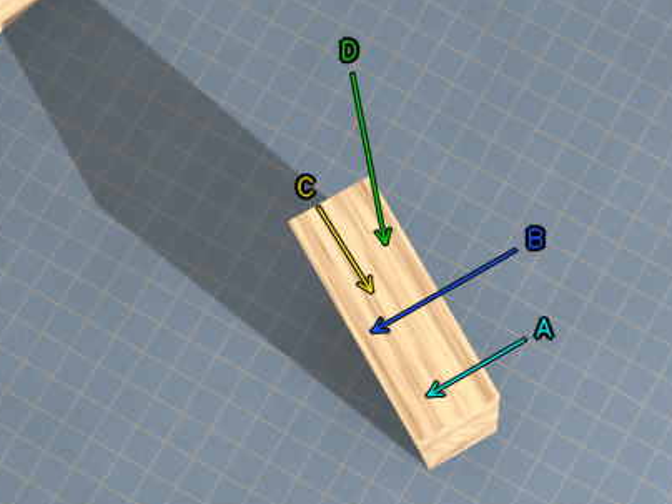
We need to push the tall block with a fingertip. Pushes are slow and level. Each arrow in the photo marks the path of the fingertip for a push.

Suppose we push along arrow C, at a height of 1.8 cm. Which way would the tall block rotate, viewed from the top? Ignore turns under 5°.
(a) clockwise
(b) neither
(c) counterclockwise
b
